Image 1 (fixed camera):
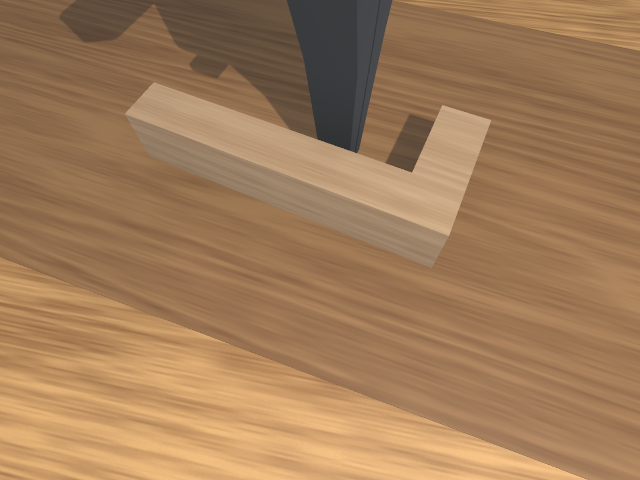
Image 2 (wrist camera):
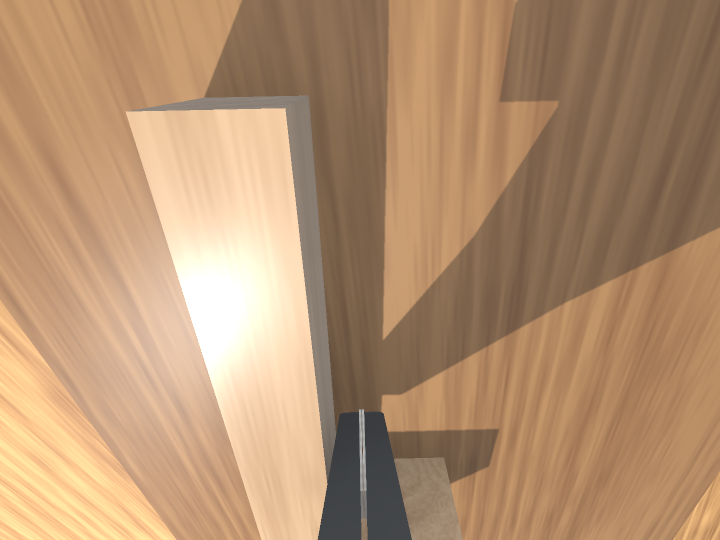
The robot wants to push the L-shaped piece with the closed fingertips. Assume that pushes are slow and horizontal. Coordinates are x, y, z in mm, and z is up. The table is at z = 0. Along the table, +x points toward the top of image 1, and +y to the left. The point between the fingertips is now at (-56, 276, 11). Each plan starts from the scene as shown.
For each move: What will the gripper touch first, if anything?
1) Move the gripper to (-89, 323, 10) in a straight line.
The L-shaped piece
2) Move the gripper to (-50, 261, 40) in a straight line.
Nothing
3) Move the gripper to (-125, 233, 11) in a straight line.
The L-shaped piece
